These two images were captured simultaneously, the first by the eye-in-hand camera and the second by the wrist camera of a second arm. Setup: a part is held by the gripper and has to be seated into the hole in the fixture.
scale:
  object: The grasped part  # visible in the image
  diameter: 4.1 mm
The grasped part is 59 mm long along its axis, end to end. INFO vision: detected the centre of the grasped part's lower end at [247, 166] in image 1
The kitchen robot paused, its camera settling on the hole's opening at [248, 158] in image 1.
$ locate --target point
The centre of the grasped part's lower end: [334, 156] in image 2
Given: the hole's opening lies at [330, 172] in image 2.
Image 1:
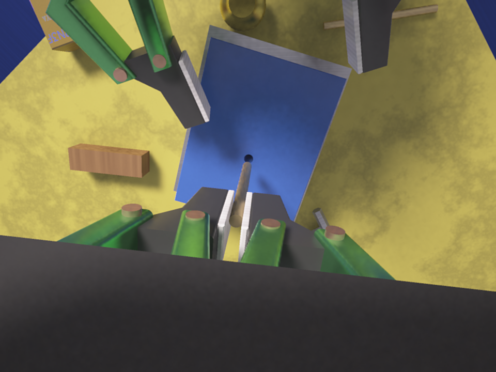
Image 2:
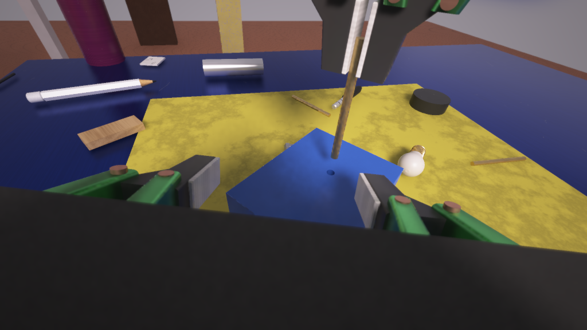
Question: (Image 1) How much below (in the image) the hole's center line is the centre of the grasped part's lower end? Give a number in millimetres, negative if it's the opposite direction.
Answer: 0.7
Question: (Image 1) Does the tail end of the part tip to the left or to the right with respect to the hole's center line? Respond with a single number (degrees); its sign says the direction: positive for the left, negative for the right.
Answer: 0
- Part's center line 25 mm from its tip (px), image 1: [243, 183]
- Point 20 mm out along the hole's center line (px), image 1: [246, 170]
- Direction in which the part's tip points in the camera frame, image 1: [0.05, -0.33, 0.94]
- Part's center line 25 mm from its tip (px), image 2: [343, 116]
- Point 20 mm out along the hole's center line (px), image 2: [336, 144]
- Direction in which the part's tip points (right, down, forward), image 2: [-0.06, 0.75, 0.66]
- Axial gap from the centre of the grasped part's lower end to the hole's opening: 11.2 mm
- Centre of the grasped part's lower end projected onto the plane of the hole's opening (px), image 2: [330, 171]
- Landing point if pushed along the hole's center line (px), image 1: [248, 160]
